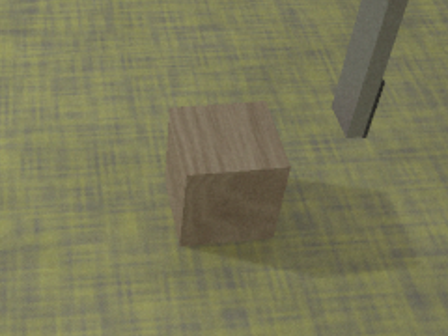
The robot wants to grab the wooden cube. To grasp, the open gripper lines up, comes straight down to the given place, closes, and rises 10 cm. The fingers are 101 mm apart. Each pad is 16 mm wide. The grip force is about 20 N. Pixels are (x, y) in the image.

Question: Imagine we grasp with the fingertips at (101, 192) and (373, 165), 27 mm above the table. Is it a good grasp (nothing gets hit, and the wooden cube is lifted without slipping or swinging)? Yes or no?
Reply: Yes
